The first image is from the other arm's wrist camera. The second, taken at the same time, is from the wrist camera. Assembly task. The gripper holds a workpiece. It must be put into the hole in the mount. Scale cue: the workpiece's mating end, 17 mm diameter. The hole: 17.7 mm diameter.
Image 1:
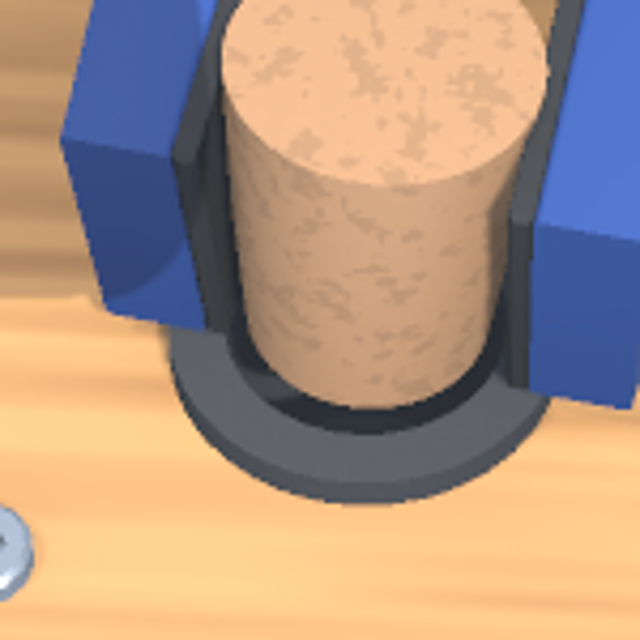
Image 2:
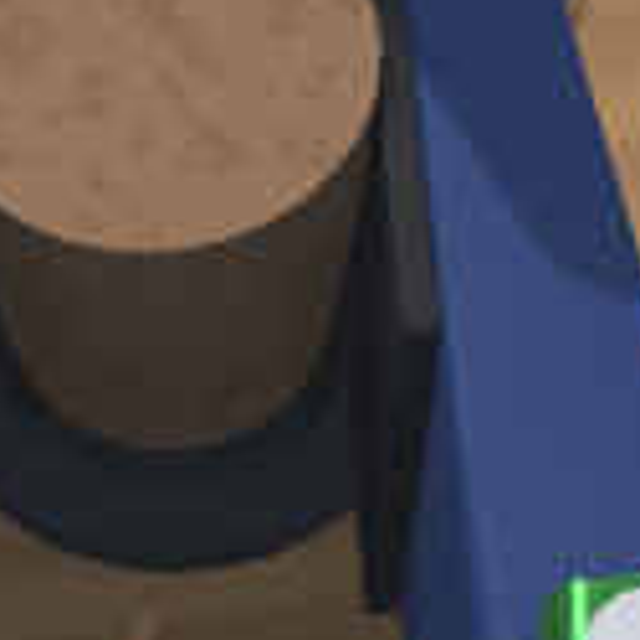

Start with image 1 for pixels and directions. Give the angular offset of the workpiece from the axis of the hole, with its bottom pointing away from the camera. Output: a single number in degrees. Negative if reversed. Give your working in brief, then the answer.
If it were straight, the workpiece would be seen about 38° from end-on
It's seen about 37° from end-on
Its top leans 38 - 37 = 1° closer to the camera, so its bottom points farther from the camera
Answer: +1

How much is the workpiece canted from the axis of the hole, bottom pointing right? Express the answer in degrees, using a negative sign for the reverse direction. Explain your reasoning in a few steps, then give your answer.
Bottom at [368, 308]
20 mm back along its center line: [382, 91]
If it were straight, that would be at [369, 89]
The difference has a component of 13.6 px right
At about 17.82 px/mm, that's 13.6 / 17.82 = 0.8 mm
Its top leans asin(0.8 / 20) = 2° that way, so its bottom points left
Answer: -2
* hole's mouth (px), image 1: [366, 318]
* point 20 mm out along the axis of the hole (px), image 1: [366, 102]
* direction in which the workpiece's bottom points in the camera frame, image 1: [-0.06, 0.63, 0.77]
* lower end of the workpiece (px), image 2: [169, 304]
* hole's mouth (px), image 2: [173, 316]
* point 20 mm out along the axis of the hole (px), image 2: [176, 101]
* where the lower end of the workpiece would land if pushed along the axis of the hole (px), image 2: [169, 315]
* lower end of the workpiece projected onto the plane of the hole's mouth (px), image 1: [368, 319]
